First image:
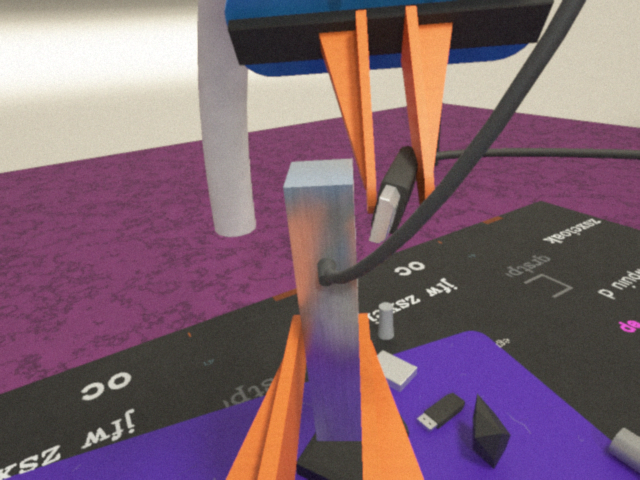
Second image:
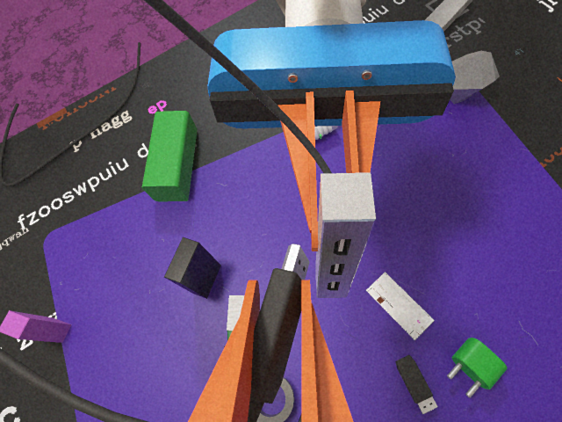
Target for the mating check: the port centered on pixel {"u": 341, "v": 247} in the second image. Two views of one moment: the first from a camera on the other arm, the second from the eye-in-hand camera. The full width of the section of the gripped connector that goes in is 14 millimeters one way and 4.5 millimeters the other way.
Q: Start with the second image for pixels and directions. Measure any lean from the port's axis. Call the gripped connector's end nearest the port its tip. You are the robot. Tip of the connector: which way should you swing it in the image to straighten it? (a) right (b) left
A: b

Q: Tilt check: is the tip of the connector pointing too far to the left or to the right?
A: right

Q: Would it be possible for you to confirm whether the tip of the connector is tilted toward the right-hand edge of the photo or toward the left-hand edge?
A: It is tilted toward the right-hand edge.

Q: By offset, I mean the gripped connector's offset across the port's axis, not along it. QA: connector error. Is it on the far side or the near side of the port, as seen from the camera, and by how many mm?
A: Near side, 1.9 mm

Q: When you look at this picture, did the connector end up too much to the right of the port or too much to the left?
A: left

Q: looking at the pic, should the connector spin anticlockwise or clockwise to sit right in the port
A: clockwise

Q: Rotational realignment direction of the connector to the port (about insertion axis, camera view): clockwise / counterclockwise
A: clockwise
